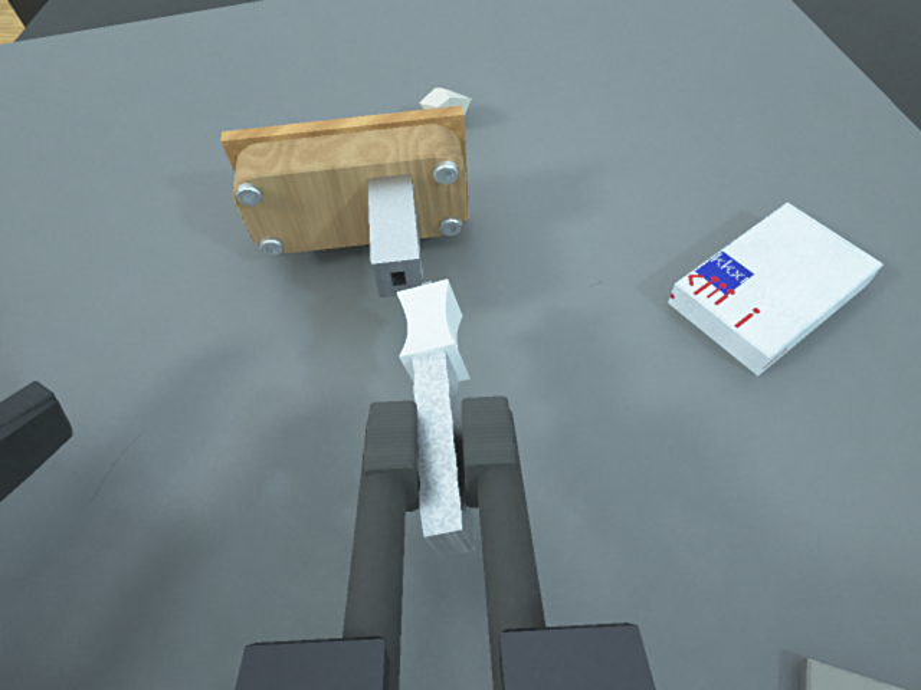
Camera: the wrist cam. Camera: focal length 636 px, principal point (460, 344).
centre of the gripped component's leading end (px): (429, 287)
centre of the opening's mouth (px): (398, 278)
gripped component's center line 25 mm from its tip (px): (435, 366)
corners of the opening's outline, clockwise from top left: (390, 273), (403, 271), (406, 284), (393, 285)
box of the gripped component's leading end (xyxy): [421, 280, 436, 295]
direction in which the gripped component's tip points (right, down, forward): [-0.09, -0.76, 0.64]
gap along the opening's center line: 4.8 mm
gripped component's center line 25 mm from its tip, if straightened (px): (437, 372)
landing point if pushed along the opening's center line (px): (427, 273)
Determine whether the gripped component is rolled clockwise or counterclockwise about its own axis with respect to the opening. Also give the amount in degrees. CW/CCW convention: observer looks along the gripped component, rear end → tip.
Can't tell exactly from this view: probably between 2.0° clockwise and 28.0° counterclockwise. I'd look again from closer, or from another side.
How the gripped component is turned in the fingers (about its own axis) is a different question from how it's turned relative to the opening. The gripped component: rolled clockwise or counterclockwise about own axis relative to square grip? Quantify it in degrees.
Can't tell exactly from this view: probably between 7.0° counterclockwise and 37.0° counterclockwise. A closer look or another angle would help.
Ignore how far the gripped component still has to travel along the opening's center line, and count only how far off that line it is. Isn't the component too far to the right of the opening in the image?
Yes
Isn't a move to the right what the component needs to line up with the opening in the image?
No
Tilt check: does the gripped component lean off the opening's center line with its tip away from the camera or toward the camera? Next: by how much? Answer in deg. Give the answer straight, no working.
6.4° away
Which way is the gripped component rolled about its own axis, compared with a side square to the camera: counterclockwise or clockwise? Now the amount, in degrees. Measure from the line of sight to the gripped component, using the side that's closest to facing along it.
Hard to tell from this view: somewhere between 3.0° counterclockwise and 33.0° counterclockwise. I'd look again from closer, or from another side.
